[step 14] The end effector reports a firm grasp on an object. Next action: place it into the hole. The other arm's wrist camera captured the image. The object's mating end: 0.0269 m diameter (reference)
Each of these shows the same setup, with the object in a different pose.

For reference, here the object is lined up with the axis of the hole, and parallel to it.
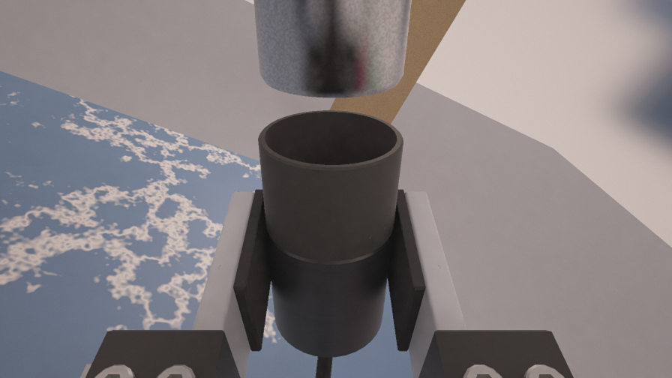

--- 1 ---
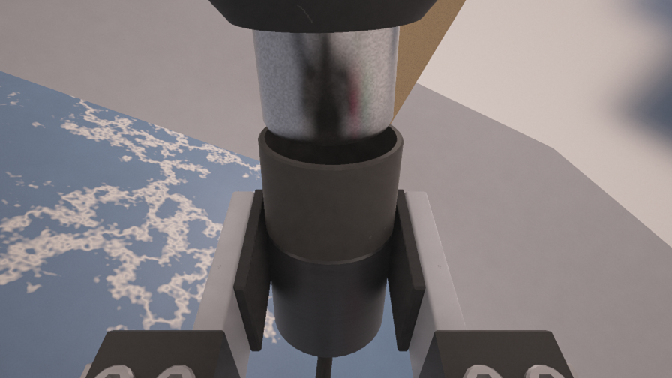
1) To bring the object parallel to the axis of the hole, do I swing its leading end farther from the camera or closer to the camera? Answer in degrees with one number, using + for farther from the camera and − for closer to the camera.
-2
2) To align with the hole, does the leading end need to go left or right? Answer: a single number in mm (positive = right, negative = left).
0.6
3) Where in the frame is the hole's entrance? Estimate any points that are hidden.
(330, 134)
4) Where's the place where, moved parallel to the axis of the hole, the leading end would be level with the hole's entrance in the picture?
(327, 129)
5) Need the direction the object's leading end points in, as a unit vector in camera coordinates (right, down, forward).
[0.02, 0.85, 0.53]
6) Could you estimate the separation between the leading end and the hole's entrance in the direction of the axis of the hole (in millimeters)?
2.4 mm

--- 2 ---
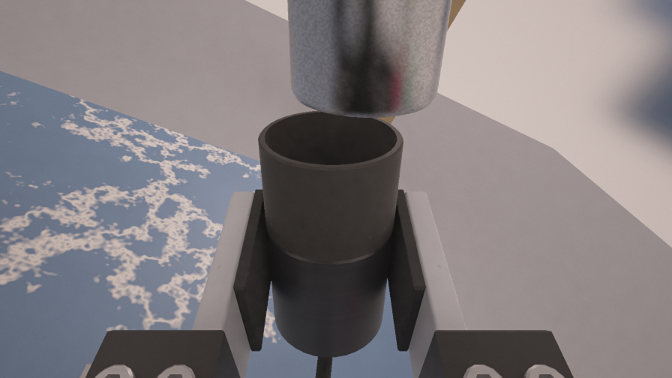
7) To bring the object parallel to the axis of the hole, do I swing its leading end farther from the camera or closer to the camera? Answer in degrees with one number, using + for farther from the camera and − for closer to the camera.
0
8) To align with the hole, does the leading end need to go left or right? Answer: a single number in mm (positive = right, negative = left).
-6.1
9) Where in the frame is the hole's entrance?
(330, 134)
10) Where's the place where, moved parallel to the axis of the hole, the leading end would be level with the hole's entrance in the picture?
(360, 139)
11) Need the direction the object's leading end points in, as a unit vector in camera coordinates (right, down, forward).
[-0.01, 0.86, 0.51]
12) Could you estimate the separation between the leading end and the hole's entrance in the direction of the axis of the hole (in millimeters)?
9.4 mm

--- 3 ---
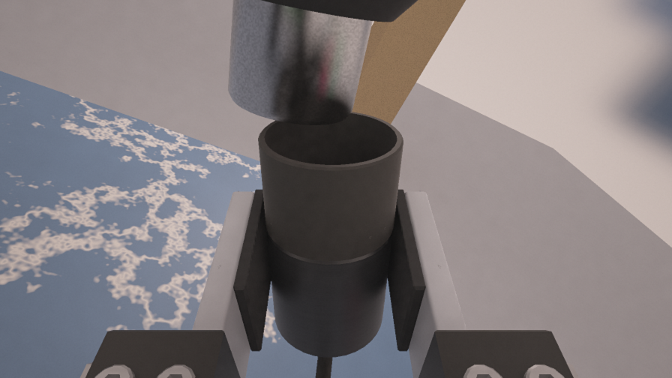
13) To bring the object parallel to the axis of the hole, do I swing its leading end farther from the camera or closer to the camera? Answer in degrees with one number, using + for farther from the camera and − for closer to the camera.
1
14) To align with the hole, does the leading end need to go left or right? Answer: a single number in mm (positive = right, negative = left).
8.3
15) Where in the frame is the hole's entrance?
(330, 134)
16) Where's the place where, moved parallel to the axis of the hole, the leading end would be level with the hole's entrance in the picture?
(292, 120)
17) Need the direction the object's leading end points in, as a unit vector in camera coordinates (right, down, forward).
[-0.19, 0.86, 0.47]
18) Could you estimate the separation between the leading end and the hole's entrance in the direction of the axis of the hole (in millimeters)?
4.3 mm

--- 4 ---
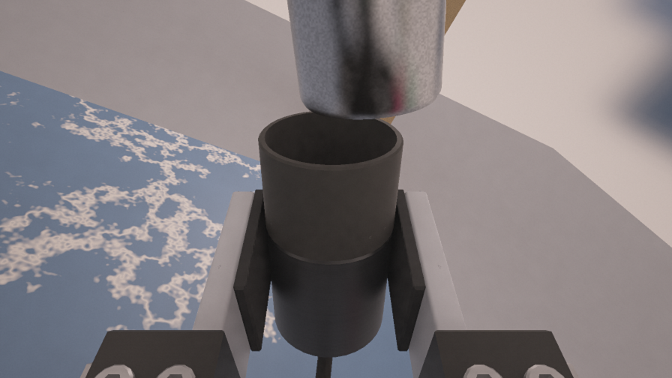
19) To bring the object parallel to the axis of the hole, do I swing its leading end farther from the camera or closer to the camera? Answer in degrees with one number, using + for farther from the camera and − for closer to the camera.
0
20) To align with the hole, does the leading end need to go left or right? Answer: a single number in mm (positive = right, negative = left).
-7.4
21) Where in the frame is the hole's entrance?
(330, 134)
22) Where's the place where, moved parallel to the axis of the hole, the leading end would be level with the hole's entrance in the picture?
(366, 135)
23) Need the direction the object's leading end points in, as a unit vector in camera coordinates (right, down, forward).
[0.09, 0.87, 0.49]
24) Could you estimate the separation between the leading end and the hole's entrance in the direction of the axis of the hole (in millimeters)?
8.3 mm
